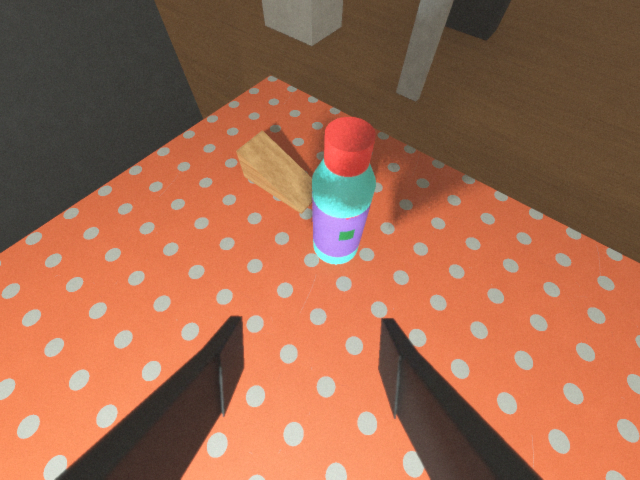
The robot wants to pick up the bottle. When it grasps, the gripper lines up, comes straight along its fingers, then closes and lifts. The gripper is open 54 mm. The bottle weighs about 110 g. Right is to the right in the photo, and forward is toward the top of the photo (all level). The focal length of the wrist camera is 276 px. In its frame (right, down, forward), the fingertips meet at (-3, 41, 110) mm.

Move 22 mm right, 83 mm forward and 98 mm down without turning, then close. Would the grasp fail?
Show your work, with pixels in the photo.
Open fingertips: (309, 258) and (372, 259)
Their height above the table: 20 mm
Way in: clear.
The fingers overlap it by 8 mm from their tips.
They meet a corner or a slope.
That's too steep for friction to hold.
Answer: Yes.

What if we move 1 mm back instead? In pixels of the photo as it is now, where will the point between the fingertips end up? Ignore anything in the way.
(311, 344)

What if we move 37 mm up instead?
(309, 322)

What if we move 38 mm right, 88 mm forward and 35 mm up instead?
(399, 121)

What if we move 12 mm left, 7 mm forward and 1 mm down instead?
(282, 325)

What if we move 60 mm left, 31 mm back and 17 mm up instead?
(98, 449)

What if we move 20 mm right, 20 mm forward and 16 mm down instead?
(353, 304)

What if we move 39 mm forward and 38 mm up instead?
(311, 207)
